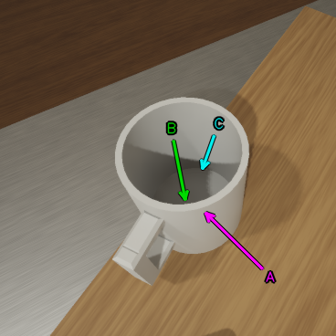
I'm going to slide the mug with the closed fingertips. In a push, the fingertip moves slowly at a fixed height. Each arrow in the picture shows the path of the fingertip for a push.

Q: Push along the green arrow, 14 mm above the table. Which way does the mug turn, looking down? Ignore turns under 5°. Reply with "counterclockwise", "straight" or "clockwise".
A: straight

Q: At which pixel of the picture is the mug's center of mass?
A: [185, 195]

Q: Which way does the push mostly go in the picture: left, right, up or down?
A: down

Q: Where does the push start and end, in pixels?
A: From [173, 141] to [185, 199]
